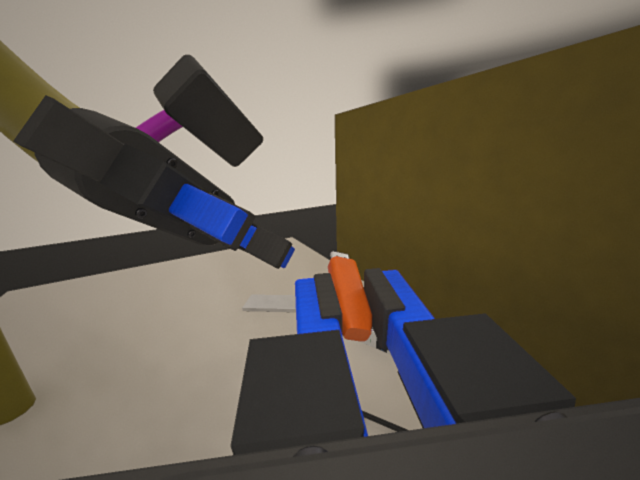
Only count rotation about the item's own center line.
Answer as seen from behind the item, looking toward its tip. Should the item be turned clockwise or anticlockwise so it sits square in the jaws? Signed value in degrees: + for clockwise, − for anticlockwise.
-19
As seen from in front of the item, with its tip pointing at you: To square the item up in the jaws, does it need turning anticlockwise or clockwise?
clockwise
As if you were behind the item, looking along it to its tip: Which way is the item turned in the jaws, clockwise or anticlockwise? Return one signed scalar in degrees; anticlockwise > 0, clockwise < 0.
-19
